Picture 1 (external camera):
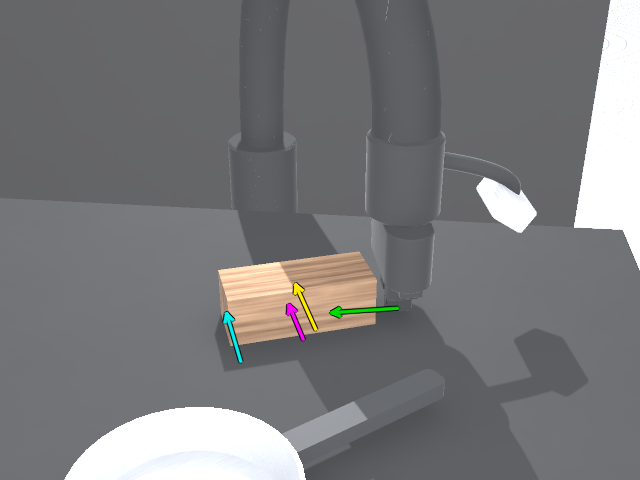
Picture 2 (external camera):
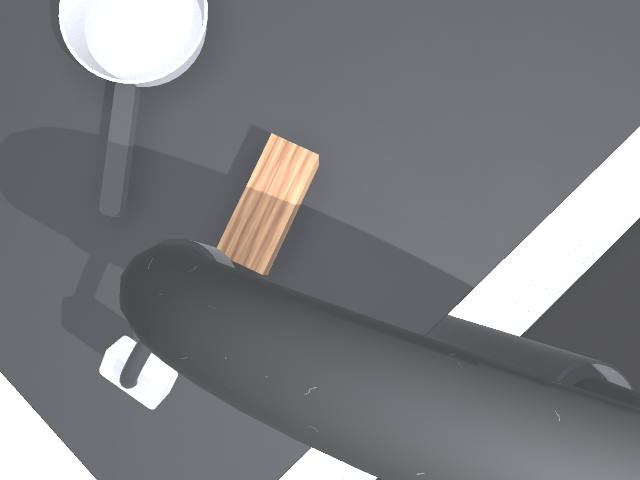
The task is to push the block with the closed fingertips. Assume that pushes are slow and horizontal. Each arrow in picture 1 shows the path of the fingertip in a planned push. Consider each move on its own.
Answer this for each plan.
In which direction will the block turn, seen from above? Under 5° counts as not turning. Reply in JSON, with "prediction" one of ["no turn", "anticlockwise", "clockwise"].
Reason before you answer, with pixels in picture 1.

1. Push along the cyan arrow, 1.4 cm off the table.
Center of mass: (297, 297)
Path: (240, 361) to (226, 313)
Looking along the push, its line passes 6.4 cm left of the center of mass.
Pushing on the left turns it clockwise.
Answer: {"prediction": "clockwise"}

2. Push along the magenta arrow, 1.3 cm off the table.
Center of mass: (297, 297)
Path: (303, 339) to (288, 305)
Looking along the push, its line passes 0.7 cm left of the center of mass.
Pushing on the left turns it clockwise.
Answer: {"prediction": "clockwise"}
